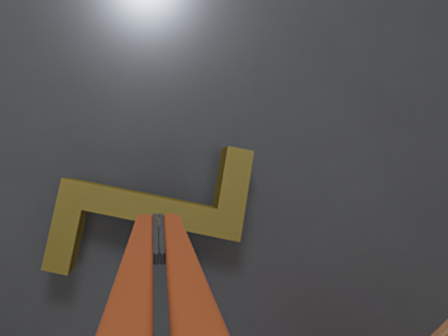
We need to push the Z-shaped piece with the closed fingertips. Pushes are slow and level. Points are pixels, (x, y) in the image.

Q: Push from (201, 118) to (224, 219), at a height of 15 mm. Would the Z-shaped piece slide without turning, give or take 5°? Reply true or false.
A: false
